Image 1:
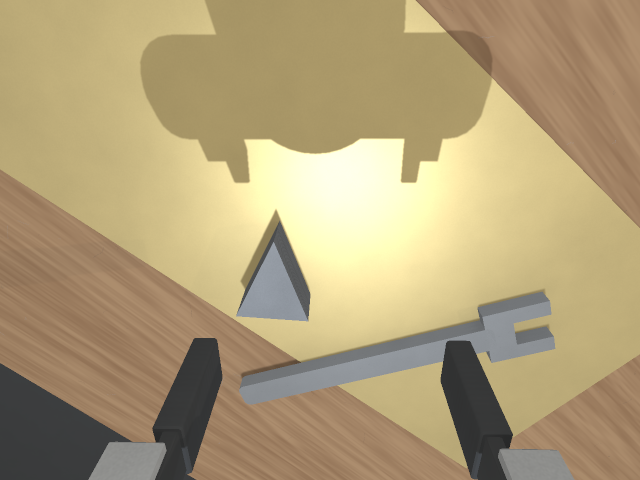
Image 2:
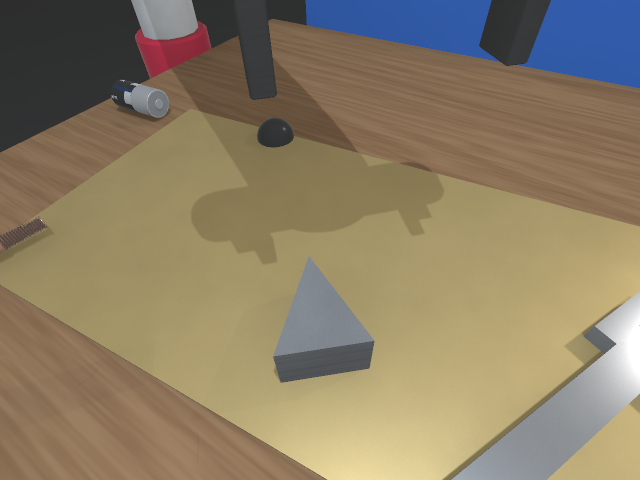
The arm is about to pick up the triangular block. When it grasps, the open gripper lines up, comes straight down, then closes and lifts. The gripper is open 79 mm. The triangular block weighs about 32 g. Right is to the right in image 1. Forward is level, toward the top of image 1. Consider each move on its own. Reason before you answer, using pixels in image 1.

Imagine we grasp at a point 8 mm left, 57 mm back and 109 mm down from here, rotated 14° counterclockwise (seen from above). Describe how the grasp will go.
Open fingertips: [261, 322] and [378, 298]
Their height above the table: 14 mm
Way in: clear.
The fingers overlap it by 16 mm from their tips.
They only catch its edge, so the first finger pushes it aside.
Answer: A finger catches its edge, and pushes it aside.

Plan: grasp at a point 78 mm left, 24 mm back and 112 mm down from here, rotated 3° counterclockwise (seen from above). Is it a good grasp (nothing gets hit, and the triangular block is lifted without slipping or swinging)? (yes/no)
Open fingertips: [146, 266] and [269, 261]
Their height above the table: 11 mm
Way in: a finger hits the triangular block at [269, 289].
Answer: no
